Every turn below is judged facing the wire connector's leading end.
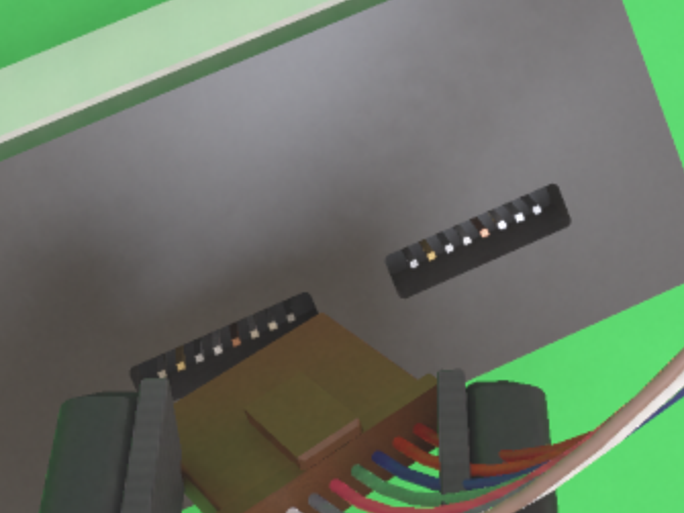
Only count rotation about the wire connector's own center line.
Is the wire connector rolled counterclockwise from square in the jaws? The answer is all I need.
no
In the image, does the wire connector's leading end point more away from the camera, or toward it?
away
